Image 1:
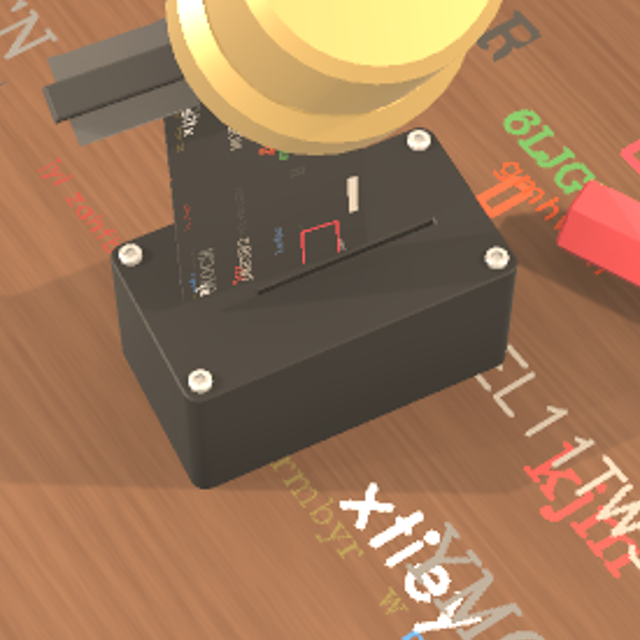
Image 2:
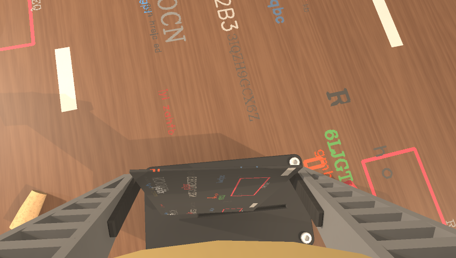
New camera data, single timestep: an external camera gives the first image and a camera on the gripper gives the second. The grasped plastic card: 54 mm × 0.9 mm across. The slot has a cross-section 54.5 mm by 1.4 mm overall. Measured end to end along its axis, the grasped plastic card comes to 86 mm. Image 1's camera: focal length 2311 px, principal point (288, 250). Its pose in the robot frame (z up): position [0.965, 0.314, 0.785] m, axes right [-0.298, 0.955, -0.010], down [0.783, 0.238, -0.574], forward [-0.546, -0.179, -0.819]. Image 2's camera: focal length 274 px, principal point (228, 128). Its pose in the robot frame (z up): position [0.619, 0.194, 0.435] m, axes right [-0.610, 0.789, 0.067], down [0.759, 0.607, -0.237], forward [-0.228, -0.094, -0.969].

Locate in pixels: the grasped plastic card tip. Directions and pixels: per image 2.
(208, 212)

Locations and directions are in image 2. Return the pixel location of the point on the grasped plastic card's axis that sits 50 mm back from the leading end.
(212, 193)

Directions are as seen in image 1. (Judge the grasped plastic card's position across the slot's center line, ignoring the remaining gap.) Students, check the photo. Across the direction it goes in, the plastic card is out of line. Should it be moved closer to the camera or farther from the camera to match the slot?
Farther

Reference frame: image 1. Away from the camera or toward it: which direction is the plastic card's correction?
Away from the camera.

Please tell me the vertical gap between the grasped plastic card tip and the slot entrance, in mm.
4.3 mm

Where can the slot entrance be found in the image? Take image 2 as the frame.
(242, 210)

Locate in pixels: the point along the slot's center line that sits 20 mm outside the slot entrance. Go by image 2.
(247, 212)

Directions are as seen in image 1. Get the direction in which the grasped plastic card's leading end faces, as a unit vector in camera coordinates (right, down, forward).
[0.05, 0.73, 0.68]

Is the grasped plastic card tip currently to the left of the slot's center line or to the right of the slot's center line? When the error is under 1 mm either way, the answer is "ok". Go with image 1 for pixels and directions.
Left

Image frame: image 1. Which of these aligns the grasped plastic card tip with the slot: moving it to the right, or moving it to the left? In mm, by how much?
Right, 19.5 mm

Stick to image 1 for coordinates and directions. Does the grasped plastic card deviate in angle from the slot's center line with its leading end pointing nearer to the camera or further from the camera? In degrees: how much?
Nearer, 12 degrees

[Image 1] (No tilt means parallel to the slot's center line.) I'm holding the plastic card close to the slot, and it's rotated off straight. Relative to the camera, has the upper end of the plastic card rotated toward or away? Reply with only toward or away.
away

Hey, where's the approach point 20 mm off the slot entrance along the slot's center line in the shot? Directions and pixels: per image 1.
(347, 213)

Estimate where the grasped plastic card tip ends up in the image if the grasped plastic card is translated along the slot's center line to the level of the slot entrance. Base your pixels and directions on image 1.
(275, 280)

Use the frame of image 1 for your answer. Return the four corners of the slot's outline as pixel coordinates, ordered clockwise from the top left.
(259, 289), (429, 220), (431, 223), (261, 292)

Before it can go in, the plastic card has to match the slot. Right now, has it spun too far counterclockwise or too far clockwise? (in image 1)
clockwise

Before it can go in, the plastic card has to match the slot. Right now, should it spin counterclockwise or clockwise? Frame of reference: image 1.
counterclockwise

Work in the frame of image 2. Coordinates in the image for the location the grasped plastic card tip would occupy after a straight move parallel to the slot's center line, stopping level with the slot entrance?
(208, 211)

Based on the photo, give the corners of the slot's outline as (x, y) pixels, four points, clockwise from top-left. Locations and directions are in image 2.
(199, 214), (284, 205), (284, 207), (199, 216)

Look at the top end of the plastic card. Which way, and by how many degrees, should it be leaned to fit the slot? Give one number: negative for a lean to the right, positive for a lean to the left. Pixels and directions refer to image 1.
-2°

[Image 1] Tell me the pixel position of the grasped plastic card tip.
(275, 271)

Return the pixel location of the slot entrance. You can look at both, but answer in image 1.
(346, 256)
